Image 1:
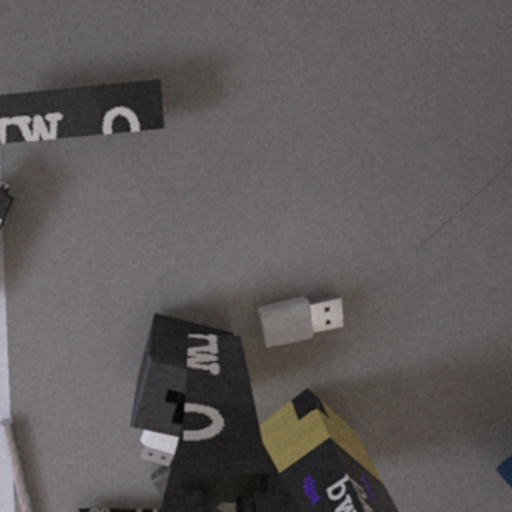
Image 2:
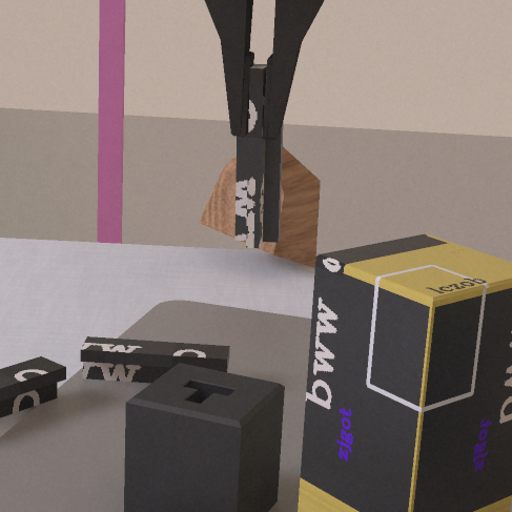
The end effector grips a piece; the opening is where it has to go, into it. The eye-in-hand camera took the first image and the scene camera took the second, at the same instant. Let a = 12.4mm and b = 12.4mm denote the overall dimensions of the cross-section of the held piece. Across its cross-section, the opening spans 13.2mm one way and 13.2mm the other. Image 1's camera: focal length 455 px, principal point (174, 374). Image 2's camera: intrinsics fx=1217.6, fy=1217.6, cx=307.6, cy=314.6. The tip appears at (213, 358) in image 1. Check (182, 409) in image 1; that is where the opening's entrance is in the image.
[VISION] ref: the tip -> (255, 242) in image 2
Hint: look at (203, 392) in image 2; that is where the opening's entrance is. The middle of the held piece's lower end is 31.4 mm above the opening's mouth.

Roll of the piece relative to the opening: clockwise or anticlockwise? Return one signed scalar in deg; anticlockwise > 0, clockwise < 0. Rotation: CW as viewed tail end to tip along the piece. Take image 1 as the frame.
15
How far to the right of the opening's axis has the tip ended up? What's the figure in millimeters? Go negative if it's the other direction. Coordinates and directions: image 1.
9.8
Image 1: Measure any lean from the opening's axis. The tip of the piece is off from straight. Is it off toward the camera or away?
away
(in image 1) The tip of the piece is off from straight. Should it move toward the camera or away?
toward
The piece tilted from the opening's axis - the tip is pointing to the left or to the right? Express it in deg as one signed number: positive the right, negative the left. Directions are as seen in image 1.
2
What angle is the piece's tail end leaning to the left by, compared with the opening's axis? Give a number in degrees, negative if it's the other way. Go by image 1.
2
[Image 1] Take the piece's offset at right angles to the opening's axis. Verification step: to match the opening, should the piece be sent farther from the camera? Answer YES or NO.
YES
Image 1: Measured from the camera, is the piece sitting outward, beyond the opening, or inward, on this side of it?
Inward
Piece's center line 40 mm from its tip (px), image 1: (220, 463)
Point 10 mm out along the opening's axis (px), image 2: (204, 357)
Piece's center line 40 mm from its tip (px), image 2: (258, 101)
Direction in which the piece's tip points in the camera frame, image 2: [-0.03, 0.96, 0.29]
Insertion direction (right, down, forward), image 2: [-0.07, 0.94, 0.33]
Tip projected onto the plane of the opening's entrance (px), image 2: (250, 346)
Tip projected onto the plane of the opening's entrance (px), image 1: (207, 309)
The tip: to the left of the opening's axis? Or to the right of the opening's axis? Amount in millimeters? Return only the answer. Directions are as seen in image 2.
Right, 12.4 mm
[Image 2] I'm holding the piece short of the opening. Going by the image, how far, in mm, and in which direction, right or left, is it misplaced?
12.4 mm, right
